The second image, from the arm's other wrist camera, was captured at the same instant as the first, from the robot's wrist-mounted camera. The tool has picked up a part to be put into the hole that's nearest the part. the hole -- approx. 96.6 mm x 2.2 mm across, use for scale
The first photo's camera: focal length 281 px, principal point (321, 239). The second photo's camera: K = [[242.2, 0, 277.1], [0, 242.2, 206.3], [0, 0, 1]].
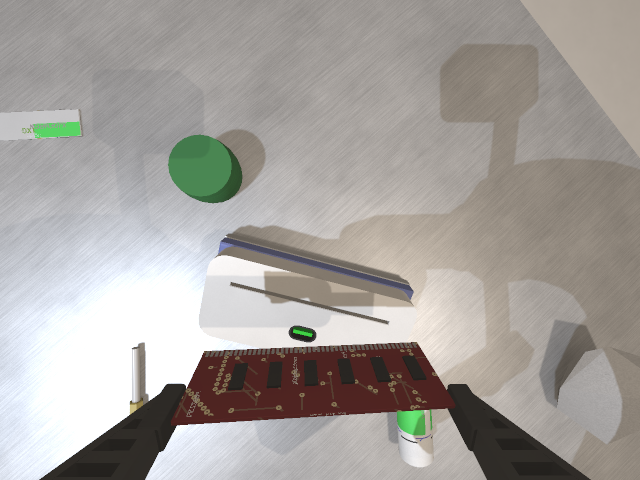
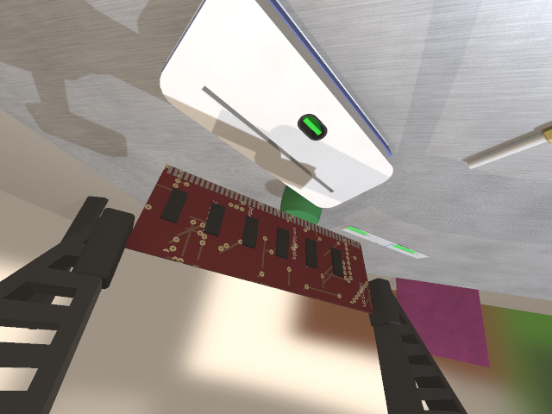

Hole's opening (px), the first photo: (311, 304)
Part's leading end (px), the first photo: (313, 347)
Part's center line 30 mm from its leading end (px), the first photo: (317, 404)
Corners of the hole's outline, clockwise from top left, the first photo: (234, 283), (386, 320), (385, 324), (233, 286)
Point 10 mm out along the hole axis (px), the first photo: (311, 313)
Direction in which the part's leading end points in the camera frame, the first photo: [-0.08, -0.30, 0.95]
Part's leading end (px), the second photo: (278, 210)
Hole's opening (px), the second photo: (281, 151)
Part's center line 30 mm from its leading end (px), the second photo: (274, 275)
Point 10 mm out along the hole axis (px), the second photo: (281, 164)
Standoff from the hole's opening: 39.9 mm
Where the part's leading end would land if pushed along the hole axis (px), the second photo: (278, 150)
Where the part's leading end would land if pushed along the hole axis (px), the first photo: (314, 303)
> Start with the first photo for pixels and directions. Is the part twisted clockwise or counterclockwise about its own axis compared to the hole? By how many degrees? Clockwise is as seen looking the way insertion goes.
Counterclockwise, 15°
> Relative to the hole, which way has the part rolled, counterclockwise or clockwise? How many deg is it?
Counterclockwise, 15°
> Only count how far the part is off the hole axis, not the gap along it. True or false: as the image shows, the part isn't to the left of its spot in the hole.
True
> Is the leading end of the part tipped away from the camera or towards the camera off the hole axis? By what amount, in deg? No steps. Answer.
Towards, 1°
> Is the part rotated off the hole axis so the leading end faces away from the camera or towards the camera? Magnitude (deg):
Towards, 1°
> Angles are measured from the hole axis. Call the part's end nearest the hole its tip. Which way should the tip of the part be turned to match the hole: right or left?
Right
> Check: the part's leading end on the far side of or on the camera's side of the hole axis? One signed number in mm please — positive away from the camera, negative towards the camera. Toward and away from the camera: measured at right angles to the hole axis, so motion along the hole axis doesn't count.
-0.3
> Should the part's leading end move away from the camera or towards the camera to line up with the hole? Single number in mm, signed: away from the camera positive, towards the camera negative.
0.3
